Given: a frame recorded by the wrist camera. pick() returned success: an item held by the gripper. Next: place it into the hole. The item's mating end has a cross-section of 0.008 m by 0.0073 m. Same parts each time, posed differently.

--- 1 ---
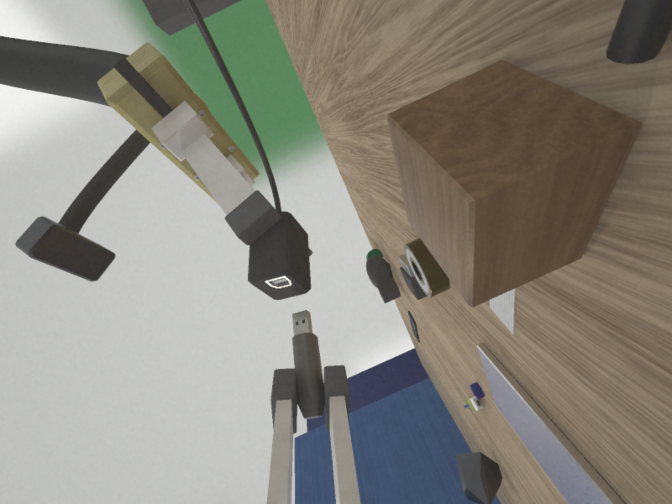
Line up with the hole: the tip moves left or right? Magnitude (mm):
Left, 10 mm
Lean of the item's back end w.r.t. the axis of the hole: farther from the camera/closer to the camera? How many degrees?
Closer, 1°
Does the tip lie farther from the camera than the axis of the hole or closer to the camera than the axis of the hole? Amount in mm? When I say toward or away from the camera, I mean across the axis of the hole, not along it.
Farther, 21 mm
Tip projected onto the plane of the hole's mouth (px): (301, 300)
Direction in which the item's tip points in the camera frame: [-0.15, -0.83, 0.53]
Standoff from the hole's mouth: 7 mm

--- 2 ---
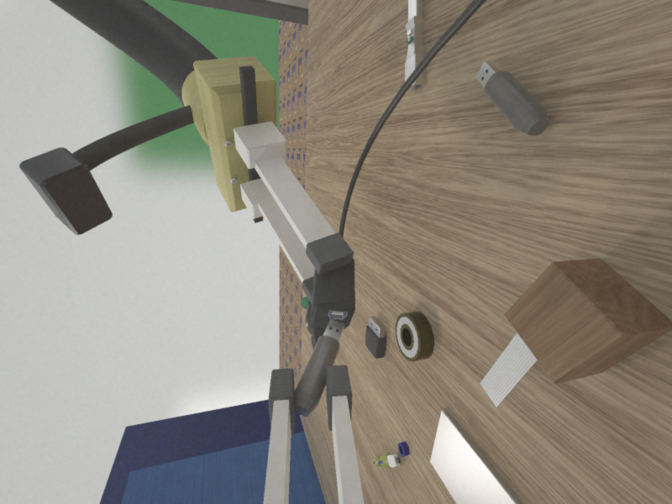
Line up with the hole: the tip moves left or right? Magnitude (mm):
0 mm
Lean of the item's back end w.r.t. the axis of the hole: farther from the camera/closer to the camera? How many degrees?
Closer, 13°
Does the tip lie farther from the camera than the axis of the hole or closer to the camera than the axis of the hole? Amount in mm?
Farther, 2 mm
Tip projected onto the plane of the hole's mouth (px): (337, 317)
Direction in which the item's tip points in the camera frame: [0.32, -0.59, 0.74]
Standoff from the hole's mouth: 5 mm

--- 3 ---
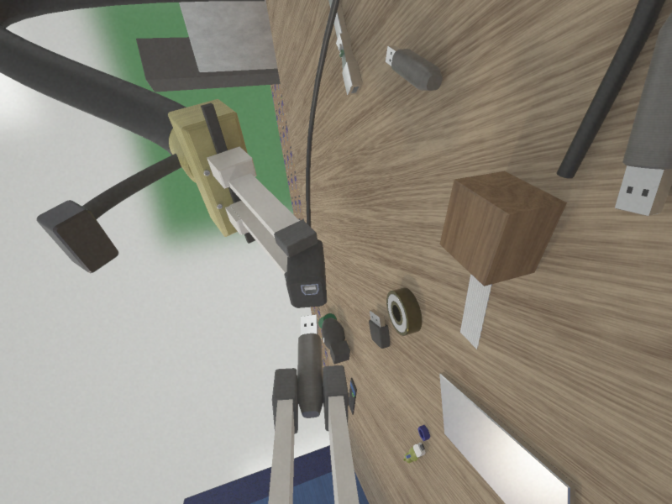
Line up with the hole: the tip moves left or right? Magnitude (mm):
0 mm
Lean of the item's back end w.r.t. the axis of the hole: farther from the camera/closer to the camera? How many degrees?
0°
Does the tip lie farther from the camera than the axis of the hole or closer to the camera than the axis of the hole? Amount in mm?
Closer, 3 mm
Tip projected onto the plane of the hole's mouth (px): (309, 285)
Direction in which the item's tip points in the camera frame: [-0.07, -0.70, 0.71]
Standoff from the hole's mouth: 22 mm

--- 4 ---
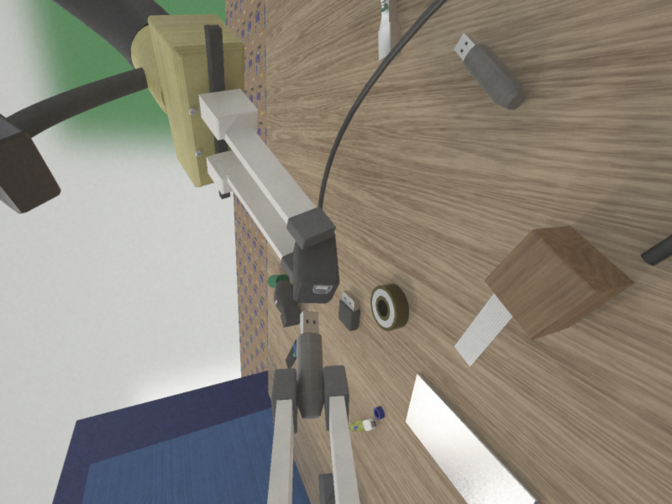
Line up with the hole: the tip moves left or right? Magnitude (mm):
Right, 8 mm
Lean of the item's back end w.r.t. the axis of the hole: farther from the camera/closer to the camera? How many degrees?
0°
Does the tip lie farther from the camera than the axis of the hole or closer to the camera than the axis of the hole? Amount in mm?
0 mm
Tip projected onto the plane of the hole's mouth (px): (307, 290)
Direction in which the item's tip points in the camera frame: [-0.07, -0.83, 0.56]
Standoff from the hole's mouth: 14 mm

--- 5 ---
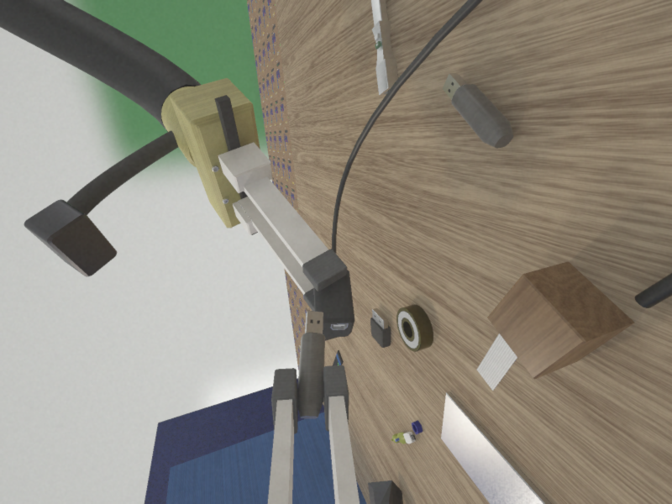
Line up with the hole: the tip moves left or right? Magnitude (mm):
Right, 13 mm
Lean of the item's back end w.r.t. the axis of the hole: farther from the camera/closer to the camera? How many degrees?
0°
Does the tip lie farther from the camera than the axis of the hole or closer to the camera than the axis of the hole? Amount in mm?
Closer, 25 mm
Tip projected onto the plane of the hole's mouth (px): (313, 310)
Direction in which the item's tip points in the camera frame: [0.01, -0.82, 0.57]
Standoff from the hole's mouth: 2 mm

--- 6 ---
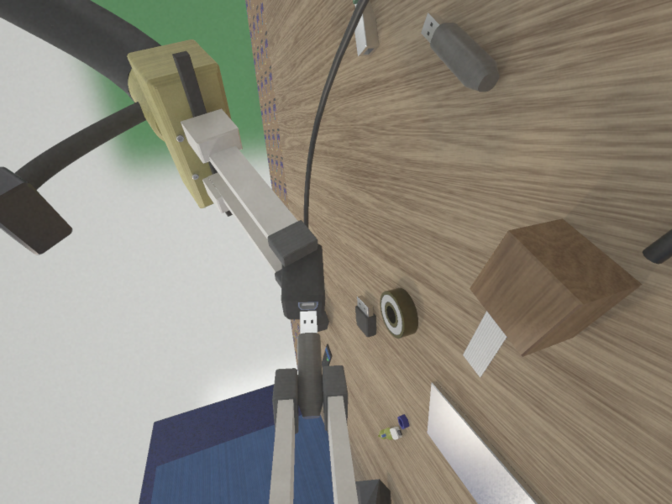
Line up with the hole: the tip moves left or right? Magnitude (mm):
0 mm
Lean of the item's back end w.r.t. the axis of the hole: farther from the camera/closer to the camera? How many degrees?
0°
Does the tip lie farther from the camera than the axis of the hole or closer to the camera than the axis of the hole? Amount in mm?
0 mm
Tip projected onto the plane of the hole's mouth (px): (308, 305)
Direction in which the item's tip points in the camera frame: [-0.07, -0.83, 0.56]
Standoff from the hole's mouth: 4 mm

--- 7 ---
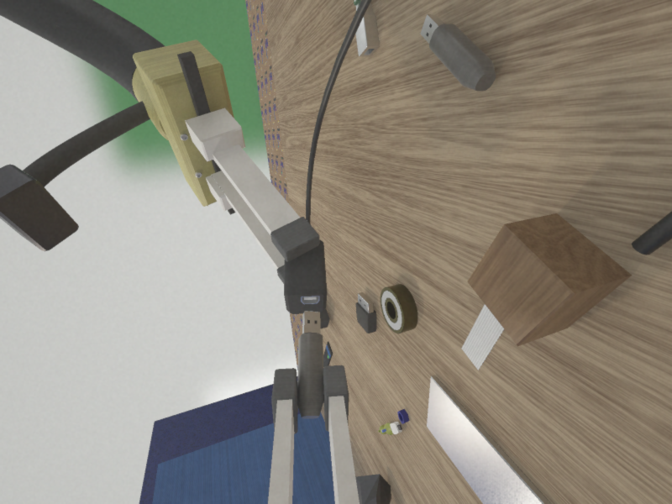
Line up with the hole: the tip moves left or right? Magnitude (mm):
0 mm
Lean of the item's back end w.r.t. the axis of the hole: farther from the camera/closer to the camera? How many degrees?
Closer, 1°
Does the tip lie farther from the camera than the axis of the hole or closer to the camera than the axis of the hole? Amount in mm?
Closer, 2 mm
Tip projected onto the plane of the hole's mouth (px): (310, 298)
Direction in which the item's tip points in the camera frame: [-0.04, -0.82, 0.57]
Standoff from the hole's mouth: 9 mm

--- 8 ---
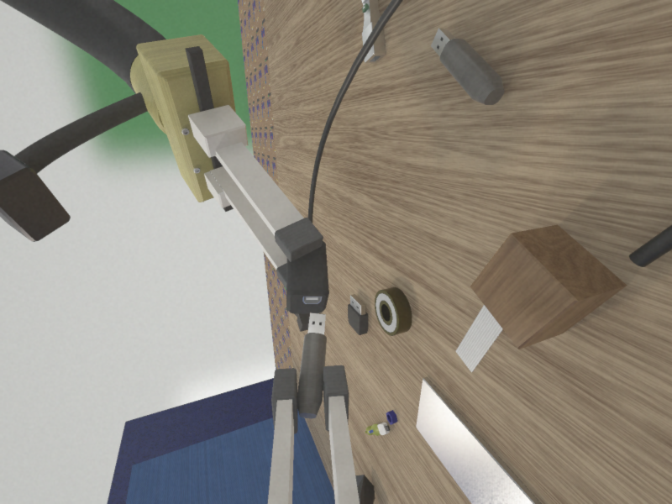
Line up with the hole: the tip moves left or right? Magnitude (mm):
Left, 2 mm
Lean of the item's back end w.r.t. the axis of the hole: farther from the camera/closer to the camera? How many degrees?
Closer, 7°
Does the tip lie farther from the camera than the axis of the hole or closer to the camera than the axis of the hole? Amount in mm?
0 mm
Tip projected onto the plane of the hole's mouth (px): (316, 300)
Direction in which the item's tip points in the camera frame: [0.05, -0.75, 0.66]
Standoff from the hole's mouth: 9 mm
